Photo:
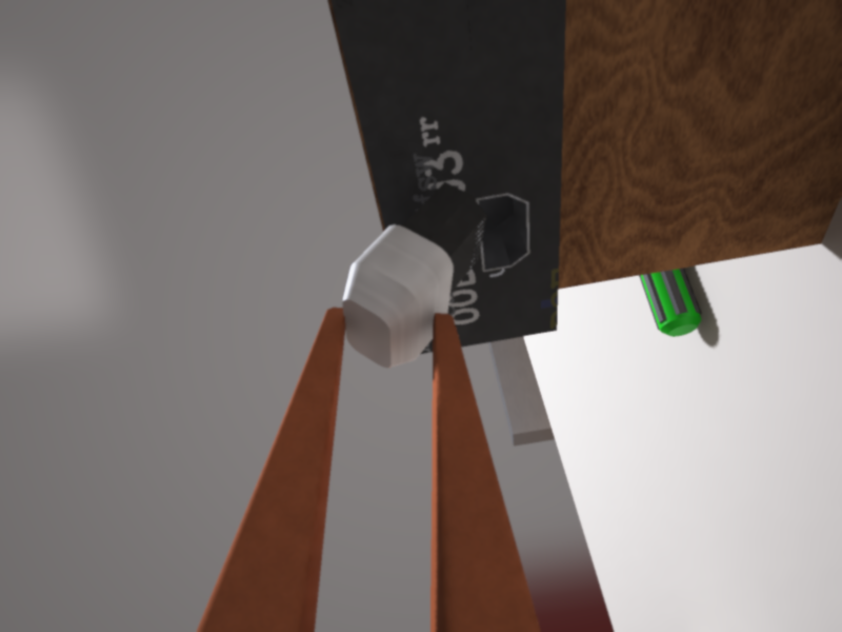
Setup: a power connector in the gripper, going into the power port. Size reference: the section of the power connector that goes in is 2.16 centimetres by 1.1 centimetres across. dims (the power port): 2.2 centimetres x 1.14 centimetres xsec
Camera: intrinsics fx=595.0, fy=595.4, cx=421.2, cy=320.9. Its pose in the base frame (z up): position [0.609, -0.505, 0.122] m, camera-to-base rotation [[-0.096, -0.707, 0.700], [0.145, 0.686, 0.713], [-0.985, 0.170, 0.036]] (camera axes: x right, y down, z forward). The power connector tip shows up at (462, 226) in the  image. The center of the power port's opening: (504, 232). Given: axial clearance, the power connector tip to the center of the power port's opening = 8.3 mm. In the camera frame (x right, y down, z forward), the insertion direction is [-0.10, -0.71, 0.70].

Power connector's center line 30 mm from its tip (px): (384, 315)
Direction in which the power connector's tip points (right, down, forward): [0.56, -0.68, 0.48]
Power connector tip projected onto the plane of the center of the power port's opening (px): (457, 205)
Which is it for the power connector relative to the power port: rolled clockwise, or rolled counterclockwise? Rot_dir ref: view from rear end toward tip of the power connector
Clockwise
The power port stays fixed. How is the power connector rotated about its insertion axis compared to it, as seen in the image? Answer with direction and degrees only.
clockwise 13 degrees
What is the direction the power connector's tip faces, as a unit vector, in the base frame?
[0.76, -0.04, -0.65]
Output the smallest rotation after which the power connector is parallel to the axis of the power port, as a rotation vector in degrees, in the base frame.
[0, -40, 3]
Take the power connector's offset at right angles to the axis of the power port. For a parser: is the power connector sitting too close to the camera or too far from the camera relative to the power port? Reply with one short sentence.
It is too close to the camera.
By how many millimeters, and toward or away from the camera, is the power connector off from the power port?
12.0 mm toward the camera.
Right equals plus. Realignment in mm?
9.2 mm
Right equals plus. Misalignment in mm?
-9.2 mm
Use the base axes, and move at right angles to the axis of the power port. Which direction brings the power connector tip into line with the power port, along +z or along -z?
-z
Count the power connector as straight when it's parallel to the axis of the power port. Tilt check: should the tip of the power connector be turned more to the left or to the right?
left
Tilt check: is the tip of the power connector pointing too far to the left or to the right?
right
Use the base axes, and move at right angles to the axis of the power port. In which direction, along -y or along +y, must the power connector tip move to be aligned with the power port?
+y
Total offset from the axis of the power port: 15.1 mm
